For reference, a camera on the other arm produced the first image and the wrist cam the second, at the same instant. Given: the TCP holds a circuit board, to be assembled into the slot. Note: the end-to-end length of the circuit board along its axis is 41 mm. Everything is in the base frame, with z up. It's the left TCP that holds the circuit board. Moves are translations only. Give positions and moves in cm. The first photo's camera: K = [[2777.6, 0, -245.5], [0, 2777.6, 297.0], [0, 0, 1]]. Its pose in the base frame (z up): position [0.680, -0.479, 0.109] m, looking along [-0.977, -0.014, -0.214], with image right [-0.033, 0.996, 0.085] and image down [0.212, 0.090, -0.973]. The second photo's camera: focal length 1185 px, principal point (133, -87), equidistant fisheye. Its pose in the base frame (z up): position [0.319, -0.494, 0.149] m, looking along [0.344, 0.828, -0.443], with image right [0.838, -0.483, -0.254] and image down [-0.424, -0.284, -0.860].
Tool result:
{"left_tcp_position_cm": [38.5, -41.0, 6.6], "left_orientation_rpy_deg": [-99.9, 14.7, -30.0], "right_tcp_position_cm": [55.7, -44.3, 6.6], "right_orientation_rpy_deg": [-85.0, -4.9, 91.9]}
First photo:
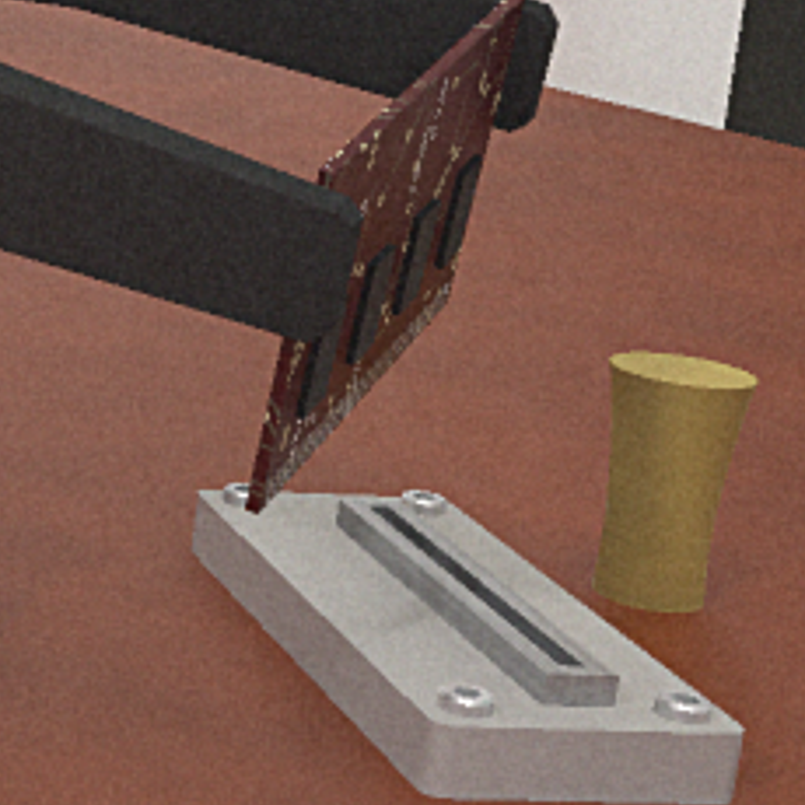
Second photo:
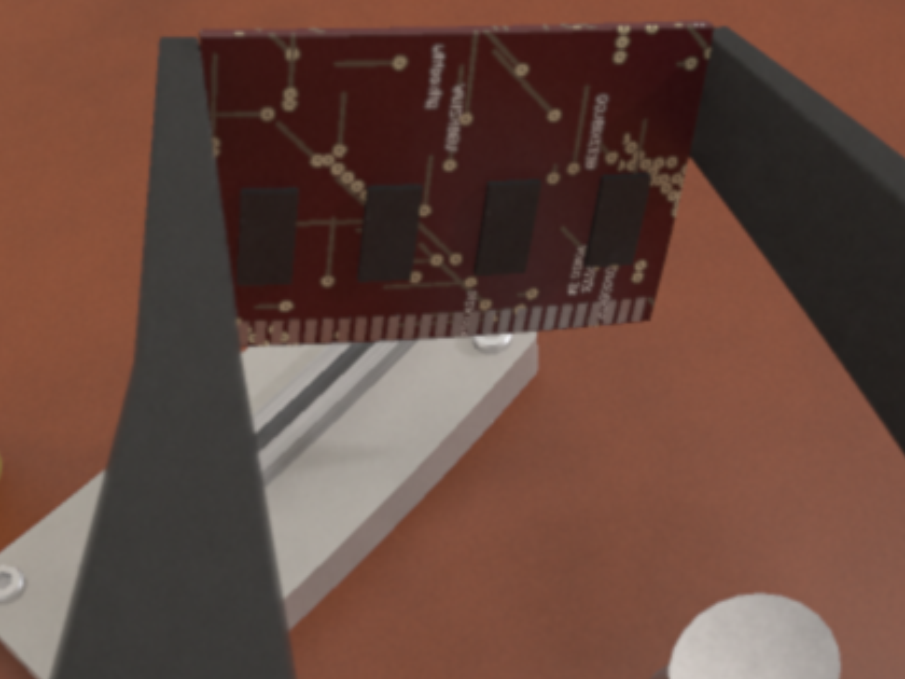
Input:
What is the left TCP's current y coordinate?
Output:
-41.0

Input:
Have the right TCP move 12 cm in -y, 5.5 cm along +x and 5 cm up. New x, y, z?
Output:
[61.2, -56.3, 11.6]
